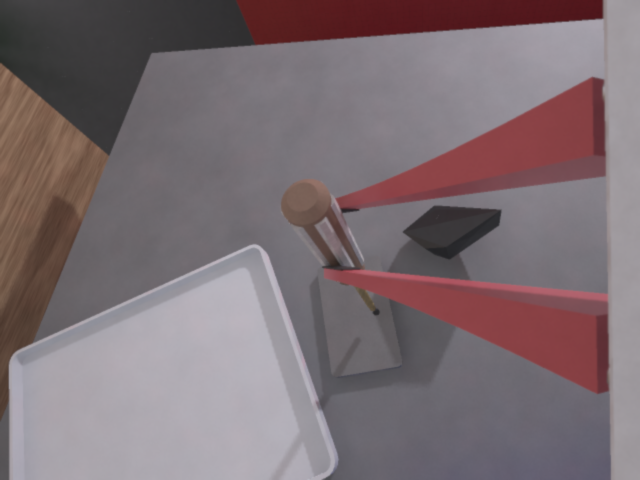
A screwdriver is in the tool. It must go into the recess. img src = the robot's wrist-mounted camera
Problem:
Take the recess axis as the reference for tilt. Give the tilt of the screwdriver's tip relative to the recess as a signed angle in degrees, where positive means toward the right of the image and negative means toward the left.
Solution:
+2.0°
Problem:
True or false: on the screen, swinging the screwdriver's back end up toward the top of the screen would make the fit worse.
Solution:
False
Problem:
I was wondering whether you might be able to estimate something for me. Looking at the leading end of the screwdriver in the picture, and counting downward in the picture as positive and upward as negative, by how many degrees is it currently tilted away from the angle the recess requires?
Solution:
-1.9°
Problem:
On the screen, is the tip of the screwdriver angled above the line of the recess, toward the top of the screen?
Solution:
Yes
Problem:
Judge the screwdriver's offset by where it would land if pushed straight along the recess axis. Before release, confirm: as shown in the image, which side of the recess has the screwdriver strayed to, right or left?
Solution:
Left
